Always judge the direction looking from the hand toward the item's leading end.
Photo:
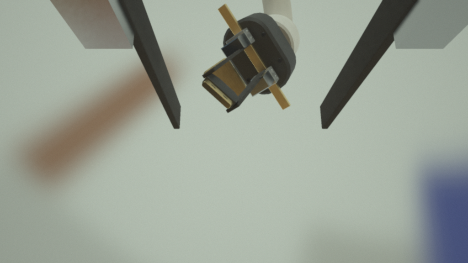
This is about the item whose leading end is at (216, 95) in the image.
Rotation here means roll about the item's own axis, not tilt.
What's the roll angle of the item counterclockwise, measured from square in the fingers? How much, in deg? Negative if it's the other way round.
-15
